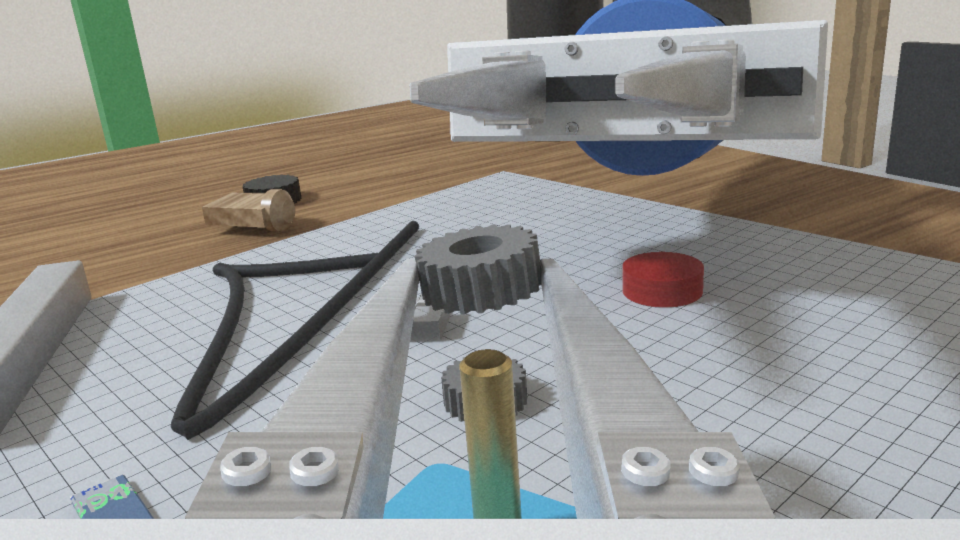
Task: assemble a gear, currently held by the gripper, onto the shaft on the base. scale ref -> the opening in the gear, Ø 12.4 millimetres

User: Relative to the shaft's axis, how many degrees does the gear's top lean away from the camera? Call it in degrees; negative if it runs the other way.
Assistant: 1
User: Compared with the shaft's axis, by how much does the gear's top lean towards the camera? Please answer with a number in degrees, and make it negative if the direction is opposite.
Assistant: -1
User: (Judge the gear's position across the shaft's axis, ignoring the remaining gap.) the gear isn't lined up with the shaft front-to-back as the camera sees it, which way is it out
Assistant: back, away from the camera
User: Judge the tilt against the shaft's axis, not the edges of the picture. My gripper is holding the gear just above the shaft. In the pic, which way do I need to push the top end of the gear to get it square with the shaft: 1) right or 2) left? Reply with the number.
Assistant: 1
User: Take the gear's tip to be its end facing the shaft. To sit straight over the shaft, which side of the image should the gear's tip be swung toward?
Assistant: Left
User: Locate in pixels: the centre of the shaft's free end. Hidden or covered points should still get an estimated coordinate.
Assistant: [485, 359]
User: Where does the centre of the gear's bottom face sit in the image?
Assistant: [482, 288]
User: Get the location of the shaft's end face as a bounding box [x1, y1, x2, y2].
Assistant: [464, 349, 506, 369]
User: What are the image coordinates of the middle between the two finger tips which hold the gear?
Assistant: [480, 266]
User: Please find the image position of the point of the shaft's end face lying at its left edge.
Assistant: [464, 360]
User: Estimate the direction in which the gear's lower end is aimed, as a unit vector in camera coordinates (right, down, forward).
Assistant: [0.15, 0.92, 0.35]
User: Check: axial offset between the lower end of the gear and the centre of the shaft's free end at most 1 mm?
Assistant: no
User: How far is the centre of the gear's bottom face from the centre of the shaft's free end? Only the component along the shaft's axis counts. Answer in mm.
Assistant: 12 mm
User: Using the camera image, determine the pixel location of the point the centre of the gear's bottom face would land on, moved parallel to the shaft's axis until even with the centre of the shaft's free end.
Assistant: [486, 333]
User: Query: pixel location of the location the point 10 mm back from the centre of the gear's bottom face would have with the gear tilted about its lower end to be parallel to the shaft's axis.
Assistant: [479, 247]
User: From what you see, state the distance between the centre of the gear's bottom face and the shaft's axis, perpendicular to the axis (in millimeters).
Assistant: 13
